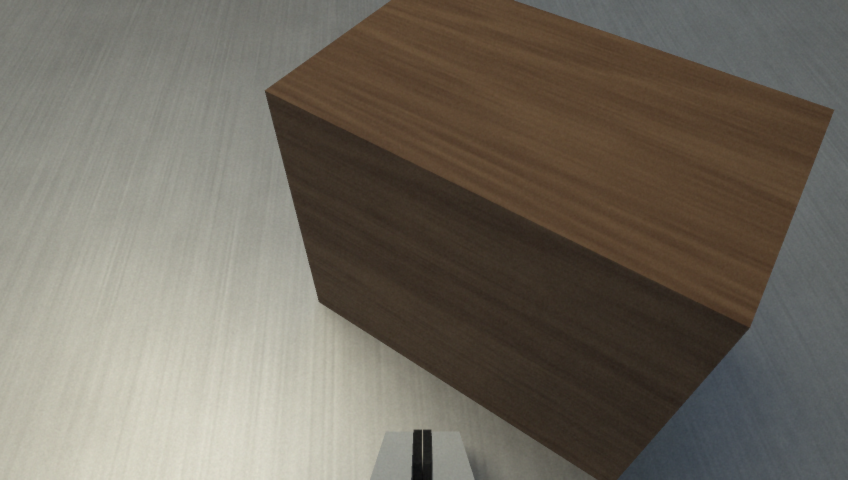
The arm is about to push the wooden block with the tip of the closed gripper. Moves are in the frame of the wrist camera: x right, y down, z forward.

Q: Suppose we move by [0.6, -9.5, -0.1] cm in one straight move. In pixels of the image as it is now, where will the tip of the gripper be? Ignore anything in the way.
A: [445, 68]

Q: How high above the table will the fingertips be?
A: 6.5 cm

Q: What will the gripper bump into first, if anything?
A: The wooden block
